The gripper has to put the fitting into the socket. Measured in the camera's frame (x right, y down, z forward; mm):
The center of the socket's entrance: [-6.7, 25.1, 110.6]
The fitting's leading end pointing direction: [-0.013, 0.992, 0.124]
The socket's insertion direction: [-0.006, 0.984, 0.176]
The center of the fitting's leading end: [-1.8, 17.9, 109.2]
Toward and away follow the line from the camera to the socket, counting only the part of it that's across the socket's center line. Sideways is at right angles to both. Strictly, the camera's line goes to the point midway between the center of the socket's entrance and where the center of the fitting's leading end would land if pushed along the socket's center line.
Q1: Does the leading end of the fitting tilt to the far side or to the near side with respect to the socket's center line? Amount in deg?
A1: near side, 3°
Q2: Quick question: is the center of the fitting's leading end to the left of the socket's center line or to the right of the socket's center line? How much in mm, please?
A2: right, 4.8 mm
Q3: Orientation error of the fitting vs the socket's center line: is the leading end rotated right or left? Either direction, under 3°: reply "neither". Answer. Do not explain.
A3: neither
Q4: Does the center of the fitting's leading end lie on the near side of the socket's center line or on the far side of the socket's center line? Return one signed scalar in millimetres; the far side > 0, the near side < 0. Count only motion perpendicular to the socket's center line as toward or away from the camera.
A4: -0.3
